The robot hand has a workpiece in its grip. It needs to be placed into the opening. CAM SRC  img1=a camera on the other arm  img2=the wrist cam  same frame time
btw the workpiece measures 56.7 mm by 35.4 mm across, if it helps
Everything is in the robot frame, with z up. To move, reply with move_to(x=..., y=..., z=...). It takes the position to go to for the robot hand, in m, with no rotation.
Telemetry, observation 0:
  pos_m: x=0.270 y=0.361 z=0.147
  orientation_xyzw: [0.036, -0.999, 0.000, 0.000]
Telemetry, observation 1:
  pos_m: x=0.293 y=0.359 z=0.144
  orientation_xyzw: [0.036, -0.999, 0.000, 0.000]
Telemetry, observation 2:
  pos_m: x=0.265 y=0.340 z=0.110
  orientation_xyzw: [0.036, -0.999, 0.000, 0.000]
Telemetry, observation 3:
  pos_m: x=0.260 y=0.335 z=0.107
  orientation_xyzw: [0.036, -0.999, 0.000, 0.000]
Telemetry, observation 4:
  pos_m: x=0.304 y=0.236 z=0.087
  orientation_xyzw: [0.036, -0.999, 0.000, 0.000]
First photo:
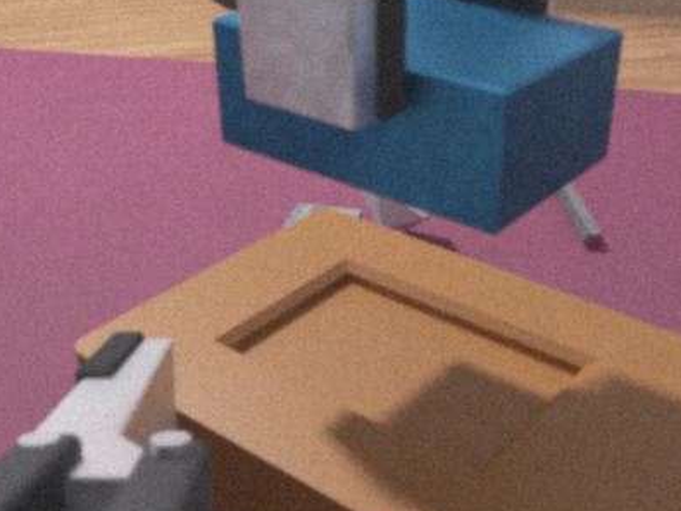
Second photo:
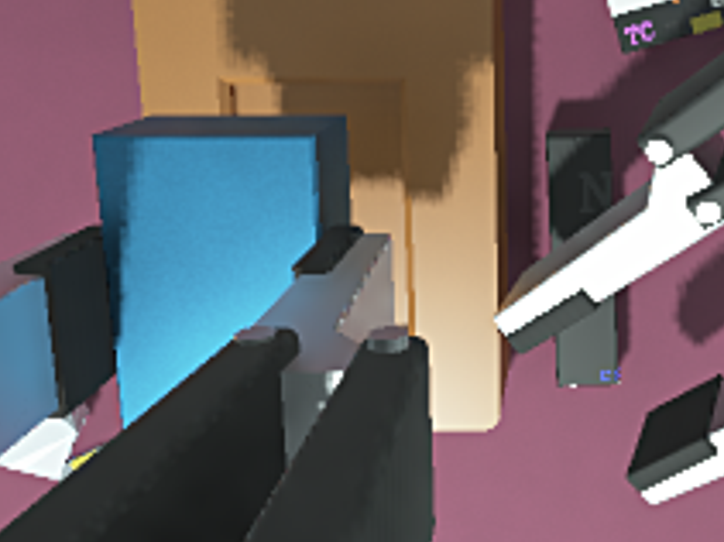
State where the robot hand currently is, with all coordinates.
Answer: x=0.304 y=0.236 z=0.087
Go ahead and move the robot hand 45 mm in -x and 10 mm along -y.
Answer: move_to(x=0.259, y=0.226, z=0.087)
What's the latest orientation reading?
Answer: [0.036, -0.999, 0.000, 0.000]
